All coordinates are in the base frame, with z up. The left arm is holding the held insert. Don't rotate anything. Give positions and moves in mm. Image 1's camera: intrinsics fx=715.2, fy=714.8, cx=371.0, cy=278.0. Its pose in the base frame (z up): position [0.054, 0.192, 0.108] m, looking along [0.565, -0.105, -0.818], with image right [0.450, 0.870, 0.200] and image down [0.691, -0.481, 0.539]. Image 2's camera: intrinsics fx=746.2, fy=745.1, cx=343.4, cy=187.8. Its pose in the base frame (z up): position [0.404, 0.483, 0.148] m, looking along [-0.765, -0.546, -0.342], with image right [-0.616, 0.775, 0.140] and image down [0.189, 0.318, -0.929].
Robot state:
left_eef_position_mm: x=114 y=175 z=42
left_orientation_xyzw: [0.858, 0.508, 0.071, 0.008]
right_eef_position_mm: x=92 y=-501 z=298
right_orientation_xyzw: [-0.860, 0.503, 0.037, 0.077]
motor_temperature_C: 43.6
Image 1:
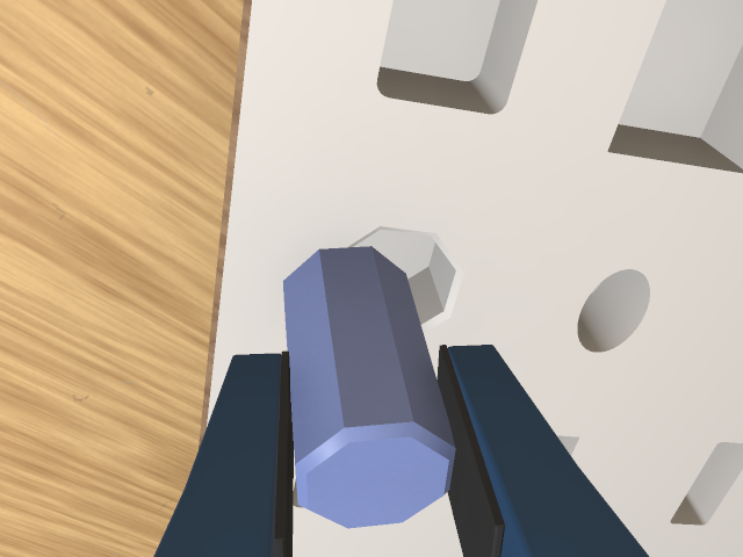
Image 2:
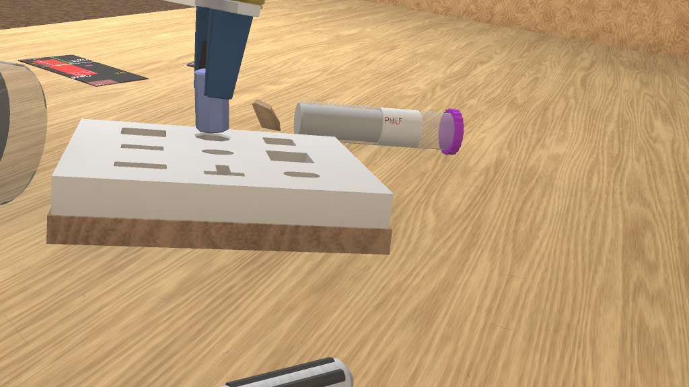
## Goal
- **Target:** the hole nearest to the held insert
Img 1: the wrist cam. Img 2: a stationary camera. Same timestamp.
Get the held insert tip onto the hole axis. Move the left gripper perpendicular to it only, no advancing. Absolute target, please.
x=119 y=181 z=43
